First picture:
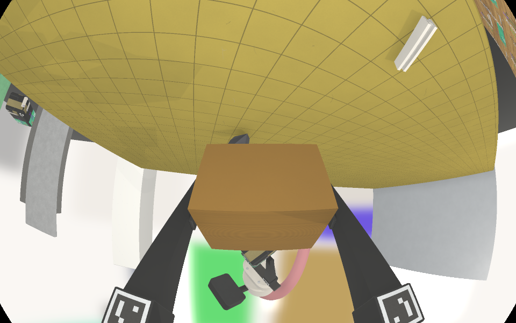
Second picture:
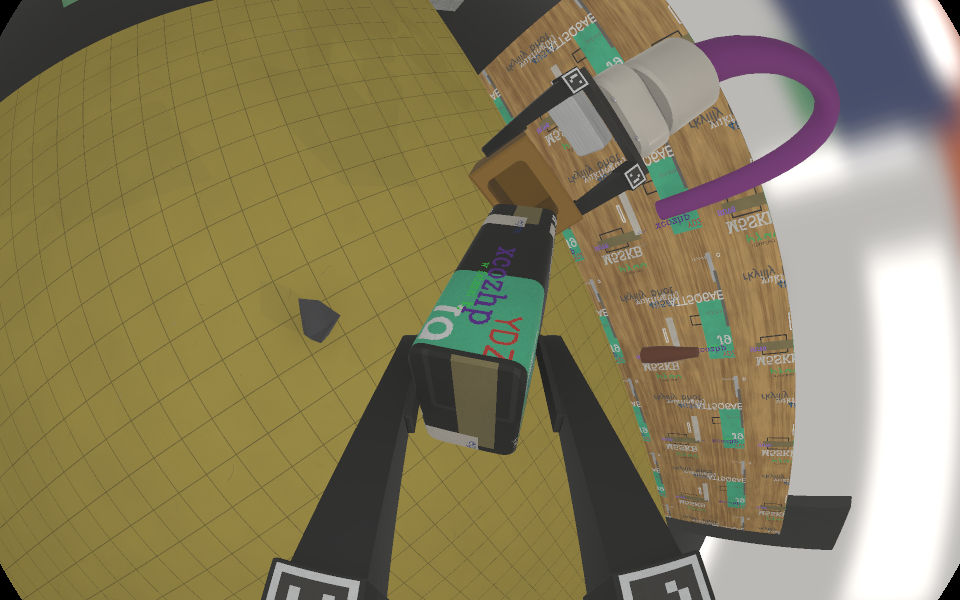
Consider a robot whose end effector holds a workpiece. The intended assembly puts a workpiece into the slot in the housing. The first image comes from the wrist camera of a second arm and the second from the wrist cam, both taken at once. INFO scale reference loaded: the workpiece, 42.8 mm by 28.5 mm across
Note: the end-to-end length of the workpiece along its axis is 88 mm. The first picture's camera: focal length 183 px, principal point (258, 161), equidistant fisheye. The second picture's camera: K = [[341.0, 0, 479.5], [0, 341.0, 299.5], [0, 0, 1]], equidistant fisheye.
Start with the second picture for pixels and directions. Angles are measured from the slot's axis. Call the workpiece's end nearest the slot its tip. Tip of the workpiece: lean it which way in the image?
Left
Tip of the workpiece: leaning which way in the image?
Right
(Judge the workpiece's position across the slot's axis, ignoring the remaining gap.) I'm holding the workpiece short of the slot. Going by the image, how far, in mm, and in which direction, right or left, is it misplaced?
4 mm, left
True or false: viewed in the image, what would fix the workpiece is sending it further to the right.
True
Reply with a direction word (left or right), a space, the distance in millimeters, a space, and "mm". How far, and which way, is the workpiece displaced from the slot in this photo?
left 4 mm
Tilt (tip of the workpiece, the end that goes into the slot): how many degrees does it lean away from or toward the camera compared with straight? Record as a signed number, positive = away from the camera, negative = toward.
-5°
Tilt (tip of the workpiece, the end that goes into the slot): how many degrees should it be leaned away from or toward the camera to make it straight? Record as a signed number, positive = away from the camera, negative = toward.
5°
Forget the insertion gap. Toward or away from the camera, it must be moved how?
Toward the camera
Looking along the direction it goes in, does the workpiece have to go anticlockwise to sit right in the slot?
Yes
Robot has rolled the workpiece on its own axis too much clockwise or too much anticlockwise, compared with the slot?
clockwise
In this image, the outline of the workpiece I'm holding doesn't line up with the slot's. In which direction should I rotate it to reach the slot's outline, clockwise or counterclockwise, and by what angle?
Counterclockwise, 38°.
